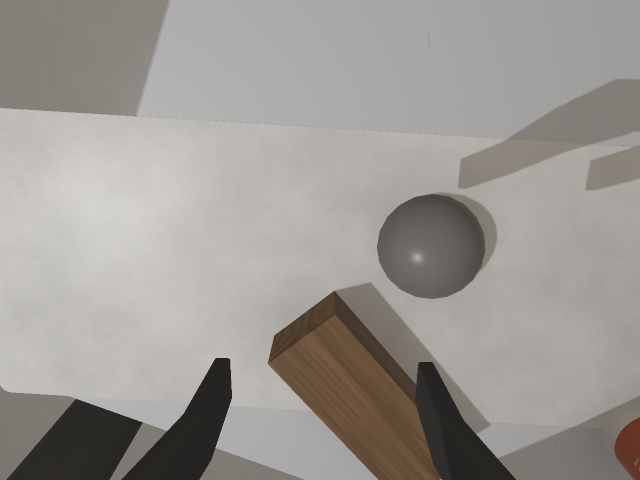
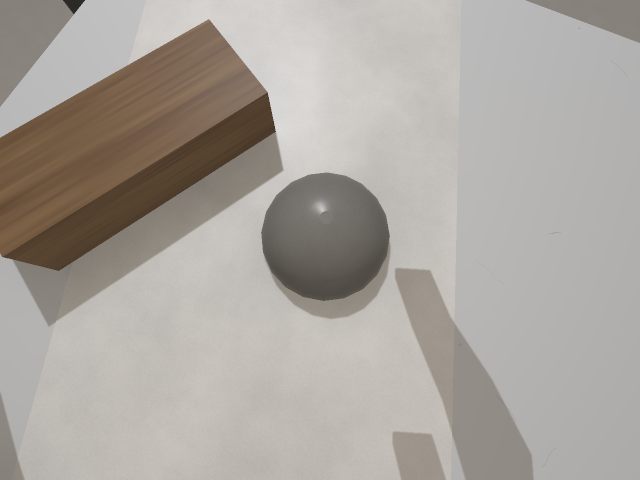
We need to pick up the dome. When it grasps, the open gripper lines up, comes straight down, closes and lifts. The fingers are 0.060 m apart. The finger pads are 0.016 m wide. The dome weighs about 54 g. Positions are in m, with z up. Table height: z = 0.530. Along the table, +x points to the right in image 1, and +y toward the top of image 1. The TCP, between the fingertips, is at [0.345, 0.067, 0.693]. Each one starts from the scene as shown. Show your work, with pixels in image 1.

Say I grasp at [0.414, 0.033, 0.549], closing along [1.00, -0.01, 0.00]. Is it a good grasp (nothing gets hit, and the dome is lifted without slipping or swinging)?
Open fingertips: [386, 297] and [479, 299]
Their height above the table: 0.019 m
Way in: clear.
The fingers overlap it by 0.008 m from their tips.
They meet a corner or a slope.
That's too steep for friction to hold.
Answer: No

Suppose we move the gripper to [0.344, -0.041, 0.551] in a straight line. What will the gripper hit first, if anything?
Path of the gripper's tip: [323, 381] to [324, 396]
Height above the table: 0.163 m to 0.021 m
After 0.158 m, a finger hits the wooden block at [371, 407].
Answer: The wooden block
